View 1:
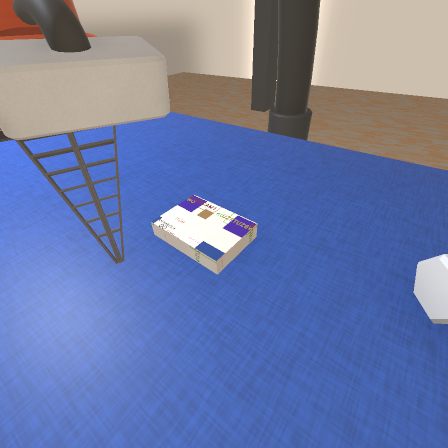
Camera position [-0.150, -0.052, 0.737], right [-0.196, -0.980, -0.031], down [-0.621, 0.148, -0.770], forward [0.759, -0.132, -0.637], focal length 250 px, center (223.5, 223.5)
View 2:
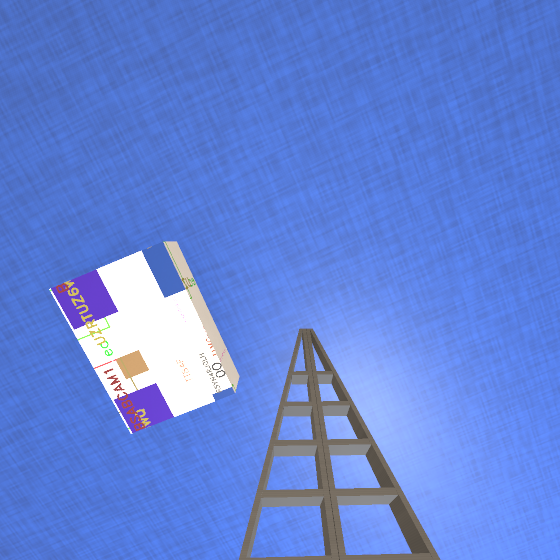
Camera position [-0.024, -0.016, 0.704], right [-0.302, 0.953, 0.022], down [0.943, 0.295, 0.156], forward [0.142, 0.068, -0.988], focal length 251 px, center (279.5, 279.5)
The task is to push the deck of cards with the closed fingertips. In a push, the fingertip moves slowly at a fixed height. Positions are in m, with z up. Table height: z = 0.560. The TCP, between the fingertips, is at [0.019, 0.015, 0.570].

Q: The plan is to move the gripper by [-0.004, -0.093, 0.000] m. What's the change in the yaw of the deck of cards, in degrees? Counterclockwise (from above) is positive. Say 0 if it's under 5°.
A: 30

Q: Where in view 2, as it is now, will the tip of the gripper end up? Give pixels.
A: [142, 275]

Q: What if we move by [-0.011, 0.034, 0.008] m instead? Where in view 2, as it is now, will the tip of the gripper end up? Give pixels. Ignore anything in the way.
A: [375, 337]

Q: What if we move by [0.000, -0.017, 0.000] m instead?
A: [276, 323]
